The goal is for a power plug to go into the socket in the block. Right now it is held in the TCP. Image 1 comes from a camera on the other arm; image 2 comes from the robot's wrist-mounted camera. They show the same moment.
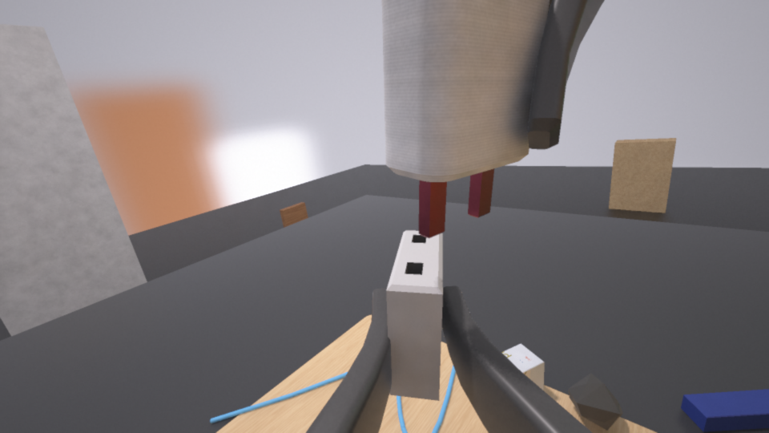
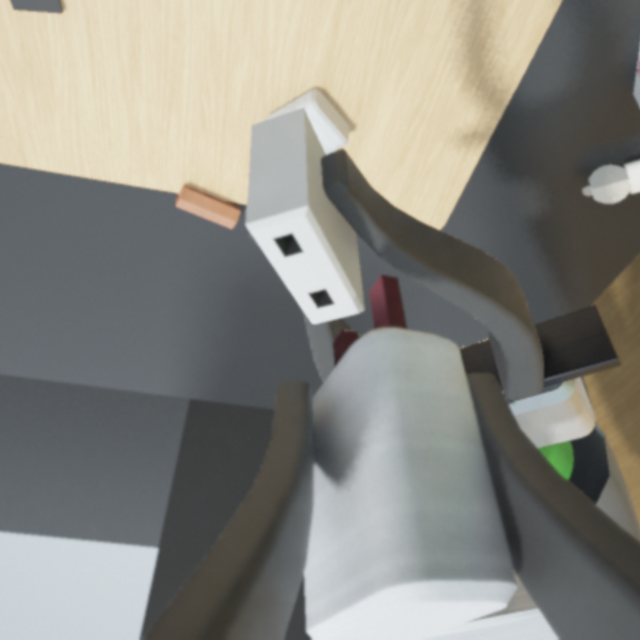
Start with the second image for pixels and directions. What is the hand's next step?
Roll the power plug 40.7° counterclockwise, as seen from its back end. Move the power plug 12.7 mm left. Then slide it straight in.
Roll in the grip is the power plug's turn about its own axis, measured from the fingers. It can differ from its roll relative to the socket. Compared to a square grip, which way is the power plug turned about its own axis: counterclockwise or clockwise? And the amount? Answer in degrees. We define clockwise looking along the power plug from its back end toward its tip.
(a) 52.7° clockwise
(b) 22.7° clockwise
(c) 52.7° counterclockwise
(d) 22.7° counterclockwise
b
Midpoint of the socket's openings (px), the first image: (417, 252)
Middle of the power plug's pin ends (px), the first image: (456, 223)
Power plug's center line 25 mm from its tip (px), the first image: (461, 137)
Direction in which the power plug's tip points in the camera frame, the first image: [0.03, 0.93, 0.36]
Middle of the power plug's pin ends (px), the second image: (362, 310)
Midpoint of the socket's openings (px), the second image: (305, 273)
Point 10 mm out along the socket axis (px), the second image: (307, 306)
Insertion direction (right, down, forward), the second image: [-0.04, -0.73, 0.68]
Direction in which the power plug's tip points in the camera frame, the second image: [-0.06, -0.75, 0.66]
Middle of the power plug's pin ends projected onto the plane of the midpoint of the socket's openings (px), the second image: (358, 271)
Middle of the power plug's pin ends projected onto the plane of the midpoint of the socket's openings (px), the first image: (455, 259)
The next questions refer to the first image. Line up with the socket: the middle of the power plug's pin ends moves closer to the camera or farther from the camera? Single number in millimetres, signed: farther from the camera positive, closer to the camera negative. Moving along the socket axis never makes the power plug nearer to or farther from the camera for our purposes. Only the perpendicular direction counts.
+4.2
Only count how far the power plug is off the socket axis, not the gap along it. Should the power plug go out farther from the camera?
Yes
